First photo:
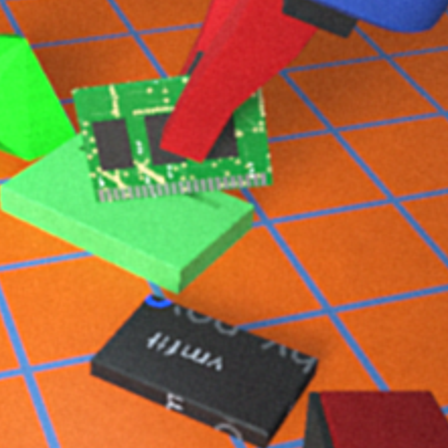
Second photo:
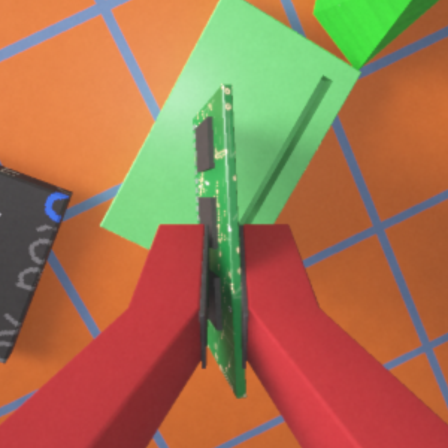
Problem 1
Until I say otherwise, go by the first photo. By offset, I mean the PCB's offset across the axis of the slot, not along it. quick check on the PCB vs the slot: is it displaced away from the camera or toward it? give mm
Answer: toward the camera, 19.4 mm
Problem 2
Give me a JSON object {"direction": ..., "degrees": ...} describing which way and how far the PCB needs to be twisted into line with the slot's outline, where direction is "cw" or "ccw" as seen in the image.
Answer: {"direction": "cw", "degrees": 29.8}
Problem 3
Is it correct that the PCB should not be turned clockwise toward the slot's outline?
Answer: No
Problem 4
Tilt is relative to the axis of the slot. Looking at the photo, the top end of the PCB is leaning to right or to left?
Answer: left
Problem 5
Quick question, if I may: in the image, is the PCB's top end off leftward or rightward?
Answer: It is off 12.3° leftward.
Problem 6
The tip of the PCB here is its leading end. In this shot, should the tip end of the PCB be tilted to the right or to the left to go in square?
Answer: It should be tilted to the left.
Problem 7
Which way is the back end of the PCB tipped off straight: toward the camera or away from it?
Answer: The back end is tipped away from the camera.
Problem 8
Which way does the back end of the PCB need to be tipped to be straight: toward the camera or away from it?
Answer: The back end needs to be tipped toward the camera.
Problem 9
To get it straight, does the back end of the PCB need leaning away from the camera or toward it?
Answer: Toward the camera
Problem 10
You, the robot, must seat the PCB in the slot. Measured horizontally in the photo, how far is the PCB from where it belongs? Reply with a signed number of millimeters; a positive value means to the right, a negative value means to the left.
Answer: +10.2 mm
